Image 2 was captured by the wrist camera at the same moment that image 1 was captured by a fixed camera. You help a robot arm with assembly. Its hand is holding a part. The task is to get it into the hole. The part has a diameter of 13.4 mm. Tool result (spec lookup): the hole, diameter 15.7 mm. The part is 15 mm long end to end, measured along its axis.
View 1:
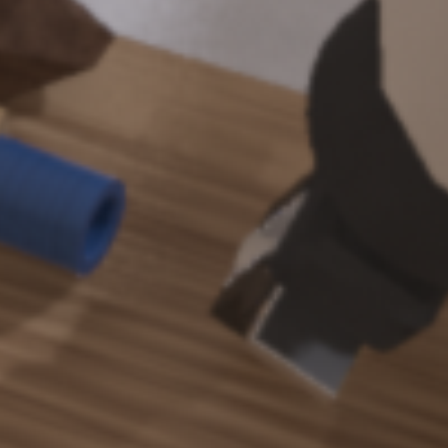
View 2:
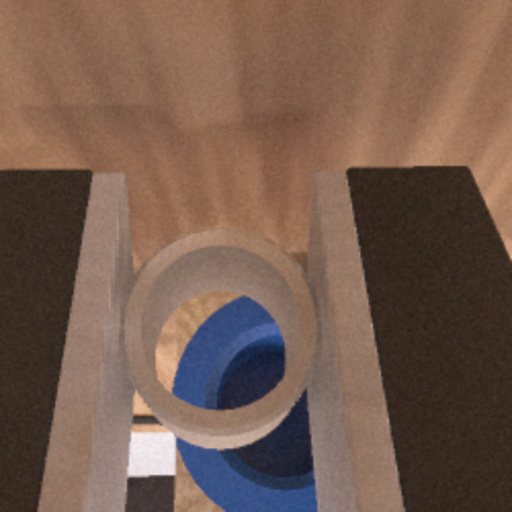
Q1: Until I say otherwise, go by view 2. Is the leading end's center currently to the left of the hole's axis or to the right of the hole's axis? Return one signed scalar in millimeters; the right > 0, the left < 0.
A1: -7.3
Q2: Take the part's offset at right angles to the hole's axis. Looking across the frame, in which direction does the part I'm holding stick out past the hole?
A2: To the left.
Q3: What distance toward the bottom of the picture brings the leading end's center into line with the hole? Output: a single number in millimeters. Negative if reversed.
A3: -0.2
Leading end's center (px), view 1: [245, 256]
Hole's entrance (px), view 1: [101, 227]
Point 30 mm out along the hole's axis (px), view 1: [206, 269]
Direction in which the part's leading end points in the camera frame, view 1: [-0.91, -0.34, 0.22]
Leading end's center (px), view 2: [220, 357]
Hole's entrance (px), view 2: [283, 402]
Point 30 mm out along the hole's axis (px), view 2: [304, 367]
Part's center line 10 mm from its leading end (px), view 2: [220, 336]
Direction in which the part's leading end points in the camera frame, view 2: [-0.02, 0.46, 0.89]
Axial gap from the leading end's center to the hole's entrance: 37.3 mm
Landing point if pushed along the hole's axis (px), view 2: [220, 403]
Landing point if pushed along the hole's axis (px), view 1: [114, 206]
